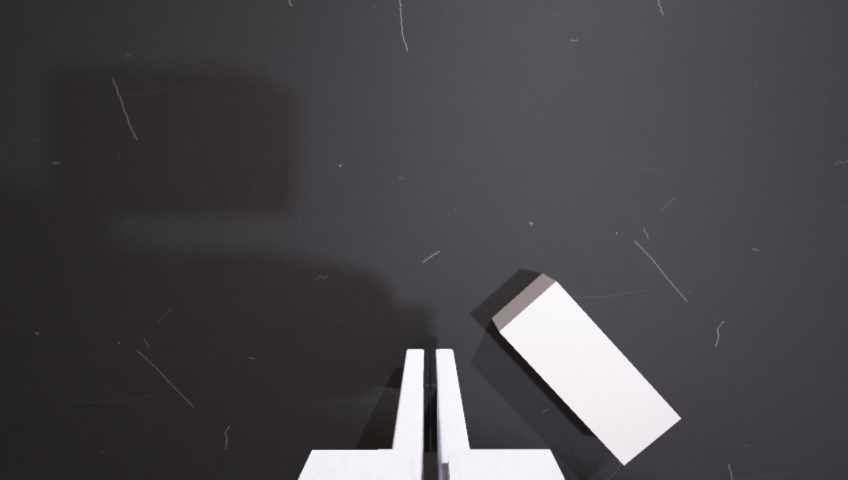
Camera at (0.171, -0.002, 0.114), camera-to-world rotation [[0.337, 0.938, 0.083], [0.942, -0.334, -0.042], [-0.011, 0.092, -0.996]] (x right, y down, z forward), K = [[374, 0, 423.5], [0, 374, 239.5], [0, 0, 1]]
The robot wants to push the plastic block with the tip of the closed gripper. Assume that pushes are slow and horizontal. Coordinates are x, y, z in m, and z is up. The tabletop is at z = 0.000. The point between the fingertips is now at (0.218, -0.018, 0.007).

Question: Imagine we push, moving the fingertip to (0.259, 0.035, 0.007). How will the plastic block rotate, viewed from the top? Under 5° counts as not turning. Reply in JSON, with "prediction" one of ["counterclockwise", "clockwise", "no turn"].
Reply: {"prediction": "counterclockwise"}

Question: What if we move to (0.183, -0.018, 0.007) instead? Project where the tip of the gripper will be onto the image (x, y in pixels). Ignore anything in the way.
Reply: (388, 263)

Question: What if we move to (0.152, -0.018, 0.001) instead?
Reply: (355, 165)
